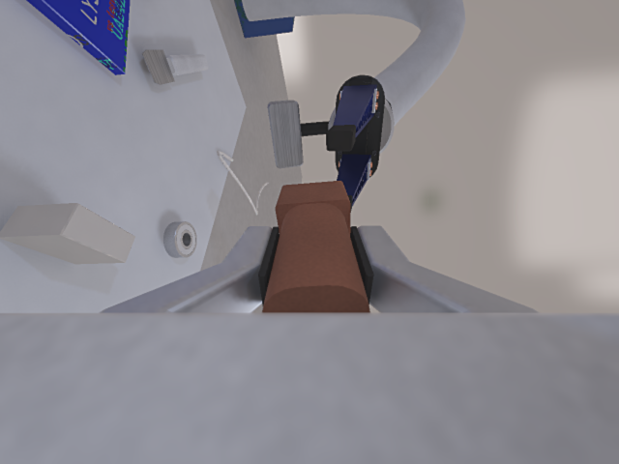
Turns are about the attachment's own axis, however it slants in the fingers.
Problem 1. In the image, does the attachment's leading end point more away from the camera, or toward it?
Away
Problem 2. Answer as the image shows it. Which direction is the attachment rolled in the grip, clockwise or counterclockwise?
Counterclockwise
